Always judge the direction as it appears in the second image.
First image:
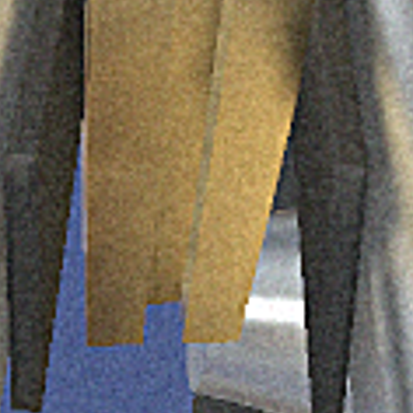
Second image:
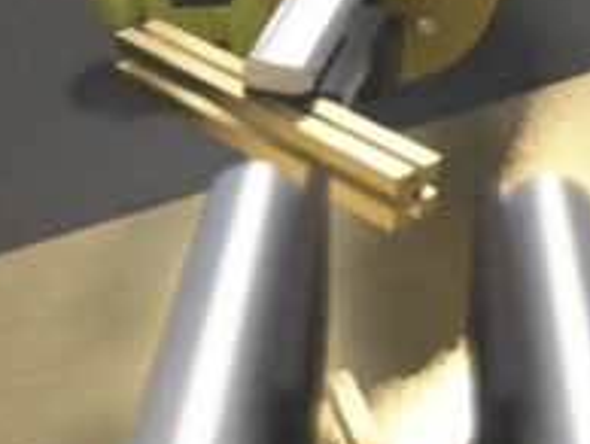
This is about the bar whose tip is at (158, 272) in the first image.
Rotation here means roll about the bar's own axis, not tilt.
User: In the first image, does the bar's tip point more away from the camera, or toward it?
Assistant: away
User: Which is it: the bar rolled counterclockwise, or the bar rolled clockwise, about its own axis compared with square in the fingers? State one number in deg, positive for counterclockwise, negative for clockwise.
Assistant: -5
